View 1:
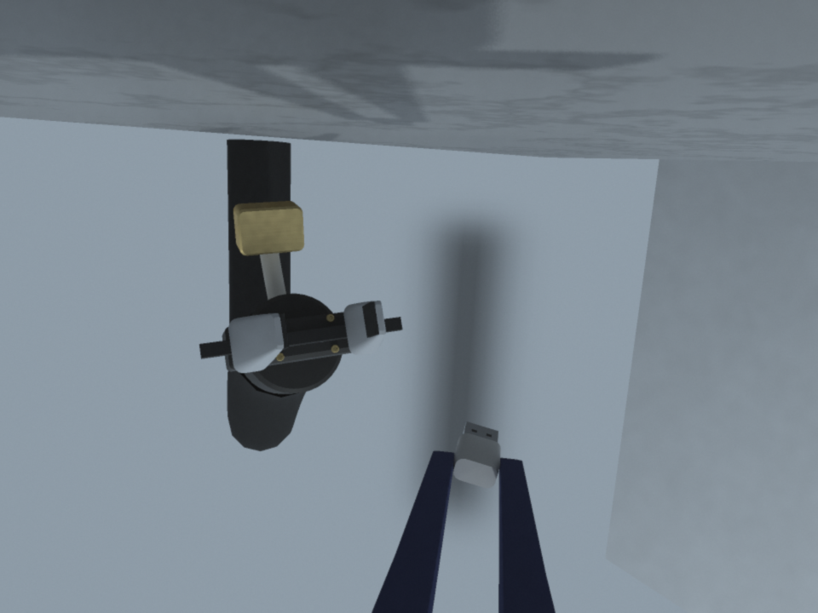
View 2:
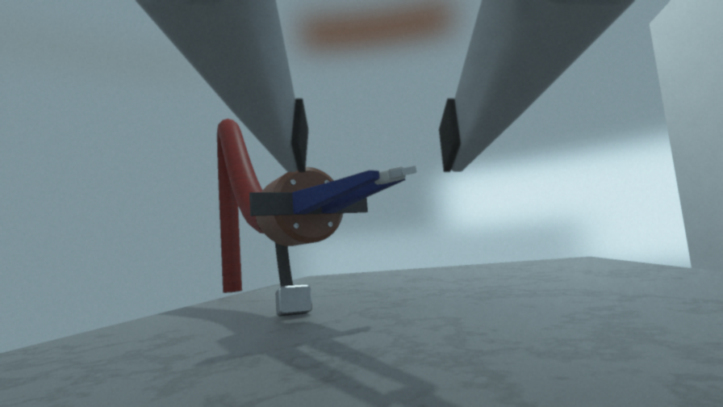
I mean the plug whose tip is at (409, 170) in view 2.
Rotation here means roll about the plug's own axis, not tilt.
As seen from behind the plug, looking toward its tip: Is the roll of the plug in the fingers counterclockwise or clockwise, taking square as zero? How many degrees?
Clockwise, 11°
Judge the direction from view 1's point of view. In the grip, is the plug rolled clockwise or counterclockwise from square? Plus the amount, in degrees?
Clockwise, 11°
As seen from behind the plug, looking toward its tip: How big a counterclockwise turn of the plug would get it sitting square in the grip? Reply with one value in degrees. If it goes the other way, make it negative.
11
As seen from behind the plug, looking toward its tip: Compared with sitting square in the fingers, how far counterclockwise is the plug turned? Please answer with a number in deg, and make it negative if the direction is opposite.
-11
